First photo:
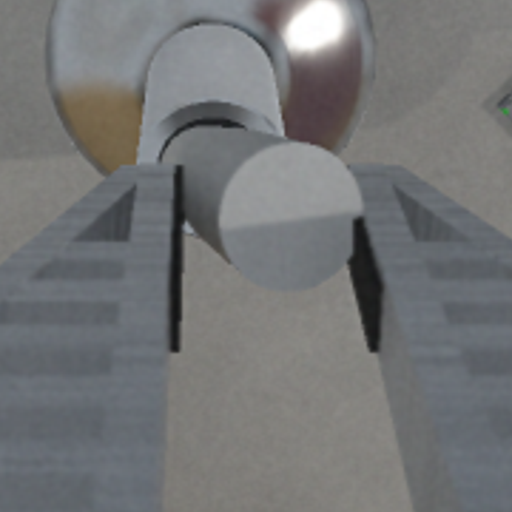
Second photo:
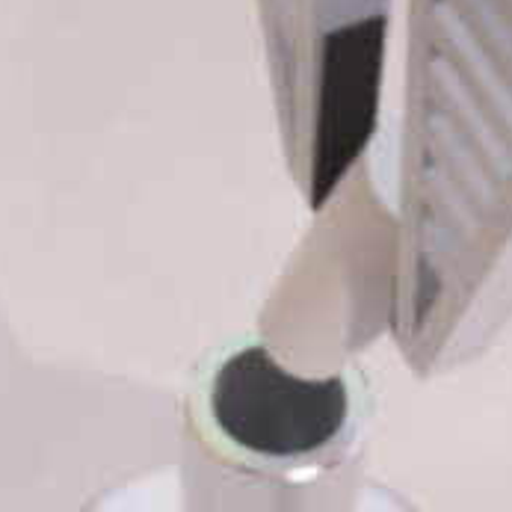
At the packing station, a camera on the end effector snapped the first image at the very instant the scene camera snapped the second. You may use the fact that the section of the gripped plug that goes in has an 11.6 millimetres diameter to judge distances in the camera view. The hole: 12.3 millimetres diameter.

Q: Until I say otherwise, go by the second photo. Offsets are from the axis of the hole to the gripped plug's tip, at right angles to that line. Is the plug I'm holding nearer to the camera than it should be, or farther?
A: It's farther than it should be.
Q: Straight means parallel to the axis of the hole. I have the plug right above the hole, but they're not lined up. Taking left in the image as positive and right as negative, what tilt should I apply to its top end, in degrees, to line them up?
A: 19°
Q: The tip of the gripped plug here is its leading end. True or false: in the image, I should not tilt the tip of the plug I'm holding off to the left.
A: True
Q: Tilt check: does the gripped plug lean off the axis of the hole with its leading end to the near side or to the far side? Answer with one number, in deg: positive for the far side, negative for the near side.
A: 6
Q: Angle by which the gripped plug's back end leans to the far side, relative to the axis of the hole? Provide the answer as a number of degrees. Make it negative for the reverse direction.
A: -6
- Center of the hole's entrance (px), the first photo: (213, 170)
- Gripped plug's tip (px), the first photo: (203, 170)
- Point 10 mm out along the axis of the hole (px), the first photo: (213, 207)
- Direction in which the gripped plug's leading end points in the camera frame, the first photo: [-0.25, -0.10, 0.96]
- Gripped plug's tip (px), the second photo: (305, 333)
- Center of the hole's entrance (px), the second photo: (278, 399)
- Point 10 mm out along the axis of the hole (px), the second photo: (284, 330)
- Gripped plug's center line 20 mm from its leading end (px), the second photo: (393, 225)
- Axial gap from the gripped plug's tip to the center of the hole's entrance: 6.8 mm
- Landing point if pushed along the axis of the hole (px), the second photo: (300, 379)
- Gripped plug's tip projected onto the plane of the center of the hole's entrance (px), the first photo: (203, 146)
